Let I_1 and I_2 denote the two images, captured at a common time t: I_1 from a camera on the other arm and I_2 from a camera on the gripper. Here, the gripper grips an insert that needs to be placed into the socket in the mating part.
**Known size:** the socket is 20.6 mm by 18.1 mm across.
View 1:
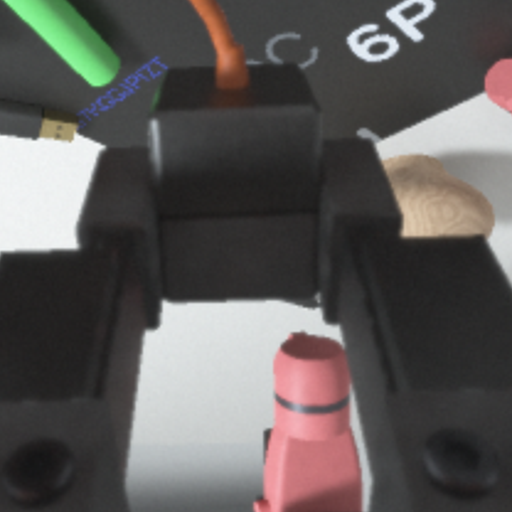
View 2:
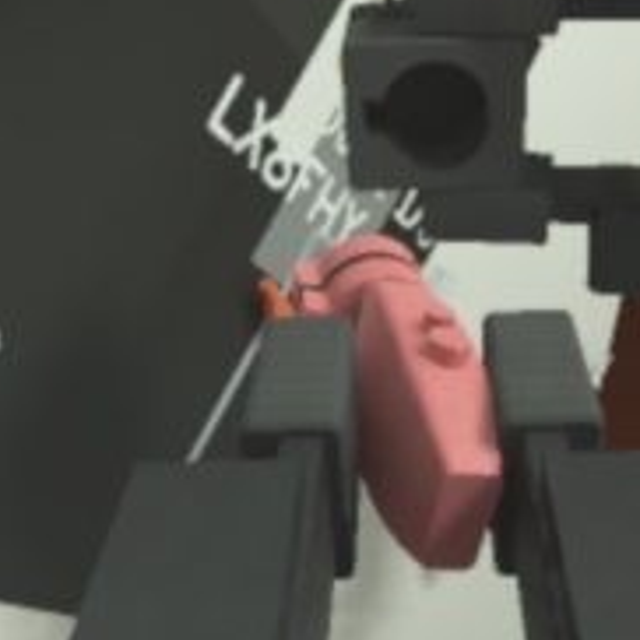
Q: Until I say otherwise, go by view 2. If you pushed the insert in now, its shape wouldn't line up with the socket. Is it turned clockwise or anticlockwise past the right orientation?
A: It's turned clockwise past it.
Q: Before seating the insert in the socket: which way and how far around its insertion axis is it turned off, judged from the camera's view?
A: clockwise 15°
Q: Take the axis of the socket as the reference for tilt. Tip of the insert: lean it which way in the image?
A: Right
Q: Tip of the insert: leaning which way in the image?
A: Left
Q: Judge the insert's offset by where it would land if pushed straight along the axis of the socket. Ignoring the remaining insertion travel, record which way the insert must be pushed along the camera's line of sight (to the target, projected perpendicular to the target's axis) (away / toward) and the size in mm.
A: Toward, 14.8 mm
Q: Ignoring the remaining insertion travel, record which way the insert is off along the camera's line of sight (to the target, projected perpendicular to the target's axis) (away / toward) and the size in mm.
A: Away, 14.8 mm
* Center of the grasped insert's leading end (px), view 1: [311, 347]
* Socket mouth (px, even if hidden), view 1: [238, 257]
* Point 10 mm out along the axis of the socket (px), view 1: [240, 305]
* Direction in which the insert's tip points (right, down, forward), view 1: [-0.04, -0.98, -0.21]
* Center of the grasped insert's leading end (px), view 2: [361, 277]
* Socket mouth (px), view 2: [435, 117]
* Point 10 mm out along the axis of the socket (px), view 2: [437, 137]
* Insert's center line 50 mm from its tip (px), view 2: [445, 485]
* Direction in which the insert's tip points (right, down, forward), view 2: [-0.20, -0.53, 0.83]
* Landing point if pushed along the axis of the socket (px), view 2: [367, 204]
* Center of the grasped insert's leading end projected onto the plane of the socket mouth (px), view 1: [313, 225]
